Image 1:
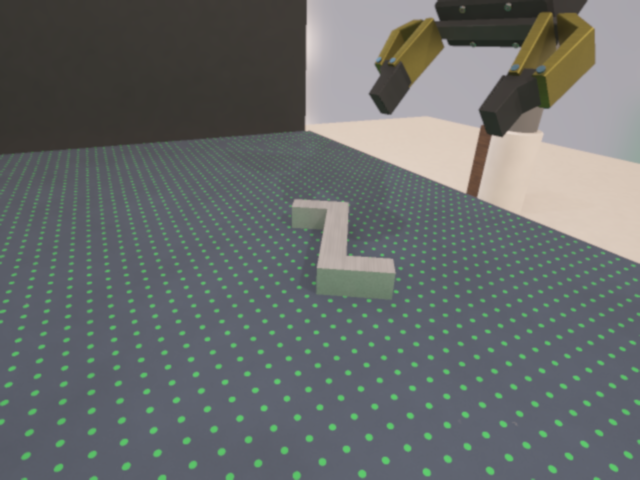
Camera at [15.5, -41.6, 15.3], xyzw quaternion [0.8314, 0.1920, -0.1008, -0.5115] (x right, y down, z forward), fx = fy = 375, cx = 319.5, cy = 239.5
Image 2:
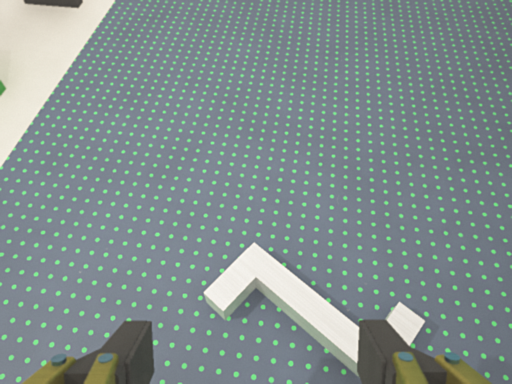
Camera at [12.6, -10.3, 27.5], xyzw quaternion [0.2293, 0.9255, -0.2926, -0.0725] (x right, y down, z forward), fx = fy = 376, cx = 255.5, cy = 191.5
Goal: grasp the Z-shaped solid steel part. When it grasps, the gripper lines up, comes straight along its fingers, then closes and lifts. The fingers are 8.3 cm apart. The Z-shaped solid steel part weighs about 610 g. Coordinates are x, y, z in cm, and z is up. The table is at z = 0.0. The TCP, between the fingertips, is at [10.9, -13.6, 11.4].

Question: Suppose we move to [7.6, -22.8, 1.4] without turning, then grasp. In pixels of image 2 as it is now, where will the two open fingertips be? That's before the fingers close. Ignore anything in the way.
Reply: [183, 244] and [291, 244]

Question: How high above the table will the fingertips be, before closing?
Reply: 1.4 cm

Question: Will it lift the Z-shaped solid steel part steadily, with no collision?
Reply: No
